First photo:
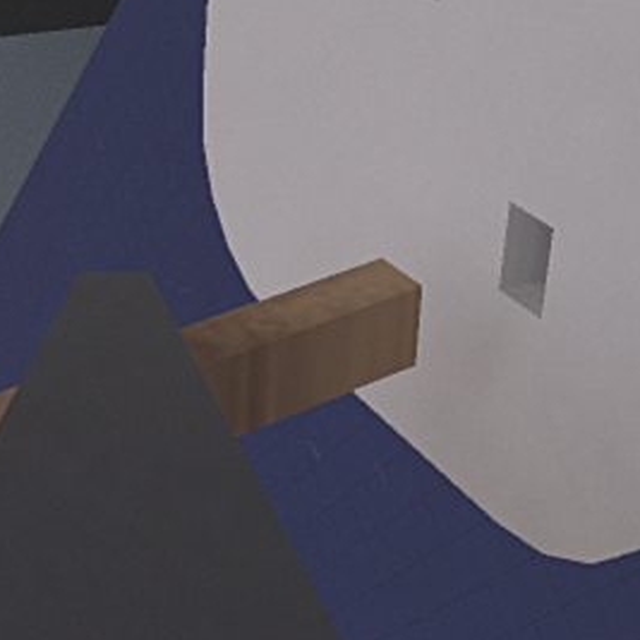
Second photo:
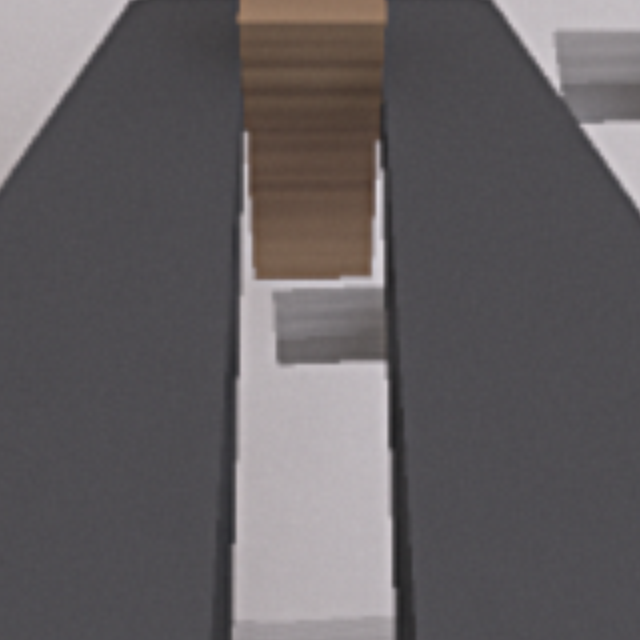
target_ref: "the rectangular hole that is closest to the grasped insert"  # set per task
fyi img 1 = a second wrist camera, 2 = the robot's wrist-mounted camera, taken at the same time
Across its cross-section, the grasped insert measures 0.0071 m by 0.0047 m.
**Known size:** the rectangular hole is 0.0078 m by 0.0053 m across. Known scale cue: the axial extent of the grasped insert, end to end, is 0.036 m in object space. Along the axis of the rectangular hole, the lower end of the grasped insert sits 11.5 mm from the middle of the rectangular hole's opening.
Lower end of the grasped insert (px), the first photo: (398, 311)
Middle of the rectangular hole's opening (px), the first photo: (525, 259)
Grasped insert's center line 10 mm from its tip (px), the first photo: (291, 351)
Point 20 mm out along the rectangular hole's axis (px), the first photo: (303, 303)
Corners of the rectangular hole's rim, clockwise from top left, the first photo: (509, 201), (553, 228), (541, 319), (498, 289)
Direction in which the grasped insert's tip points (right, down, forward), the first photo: [0.86, -0.23, 0.45]
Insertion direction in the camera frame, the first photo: [0.91, -0.11, 0.39]
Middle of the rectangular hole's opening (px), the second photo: (335, 324)
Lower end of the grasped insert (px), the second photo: (312, 243)
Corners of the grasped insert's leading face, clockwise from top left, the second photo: (254, 207), (370, 206), (371, 278), (253, 280)
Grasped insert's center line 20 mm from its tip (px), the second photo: (312, 109)
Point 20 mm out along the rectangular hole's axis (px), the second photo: (363, 173)
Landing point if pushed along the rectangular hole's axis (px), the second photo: (299, 326)
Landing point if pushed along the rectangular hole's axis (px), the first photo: (521, 286)

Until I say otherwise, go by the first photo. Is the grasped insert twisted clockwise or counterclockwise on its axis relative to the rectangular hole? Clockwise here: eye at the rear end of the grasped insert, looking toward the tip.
Clockwise

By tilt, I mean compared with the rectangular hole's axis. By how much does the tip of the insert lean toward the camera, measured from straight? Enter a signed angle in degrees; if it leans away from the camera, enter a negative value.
-3°

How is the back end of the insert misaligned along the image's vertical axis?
Tilted down

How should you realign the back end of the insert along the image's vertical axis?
Tilt it up

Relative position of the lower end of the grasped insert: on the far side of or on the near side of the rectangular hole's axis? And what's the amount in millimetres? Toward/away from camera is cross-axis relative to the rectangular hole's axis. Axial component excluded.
Far side, 1.2 mm

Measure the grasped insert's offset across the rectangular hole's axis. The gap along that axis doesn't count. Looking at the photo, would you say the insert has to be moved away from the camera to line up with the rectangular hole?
No

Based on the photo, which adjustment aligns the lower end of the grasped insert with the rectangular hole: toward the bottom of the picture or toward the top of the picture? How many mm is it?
Up, 2.0 mm

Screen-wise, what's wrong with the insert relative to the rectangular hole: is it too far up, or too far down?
It's too far down on the screen.
